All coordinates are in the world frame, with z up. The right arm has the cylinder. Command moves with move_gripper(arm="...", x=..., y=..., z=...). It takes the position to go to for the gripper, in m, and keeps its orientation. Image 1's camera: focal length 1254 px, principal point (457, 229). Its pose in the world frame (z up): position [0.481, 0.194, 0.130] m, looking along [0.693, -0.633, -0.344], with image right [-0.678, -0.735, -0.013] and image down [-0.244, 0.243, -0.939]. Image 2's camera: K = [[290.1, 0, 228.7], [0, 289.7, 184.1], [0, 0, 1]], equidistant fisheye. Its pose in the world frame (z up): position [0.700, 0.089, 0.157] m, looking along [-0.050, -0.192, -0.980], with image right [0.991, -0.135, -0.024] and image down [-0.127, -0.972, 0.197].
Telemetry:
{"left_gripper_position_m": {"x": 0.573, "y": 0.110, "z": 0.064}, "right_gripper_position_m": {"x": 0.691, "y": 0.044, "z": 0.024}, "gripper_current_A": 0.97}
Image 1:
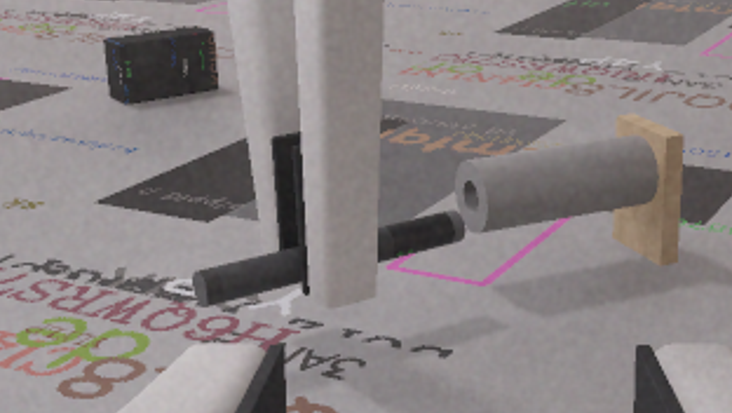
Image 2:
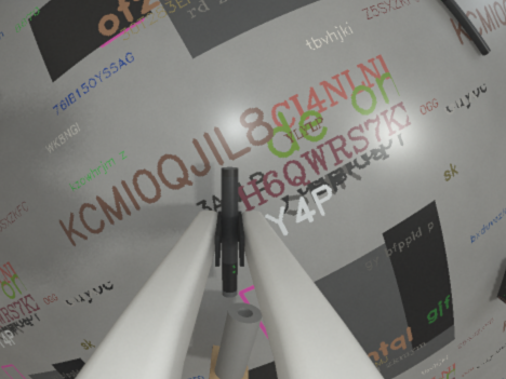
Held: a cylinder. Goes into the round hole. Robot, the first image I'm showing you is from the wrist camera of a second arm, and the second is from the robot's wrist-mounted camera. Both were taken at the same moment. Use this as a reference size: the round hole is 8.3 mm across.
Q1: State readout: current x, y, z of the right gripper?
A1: {"x": 0.691, "y": 0.044, "z": 0.024}
